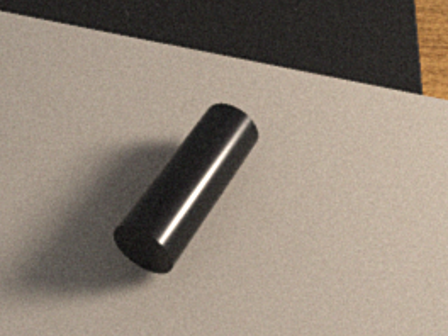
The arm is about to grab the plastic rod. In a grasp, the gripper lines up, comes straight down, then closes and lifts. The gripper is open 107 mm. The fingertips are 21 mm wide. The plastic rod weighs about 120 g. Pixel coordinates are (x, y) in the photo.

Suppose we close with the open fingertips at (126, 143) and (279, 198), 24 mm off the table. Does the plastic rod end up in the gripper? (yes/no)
yes
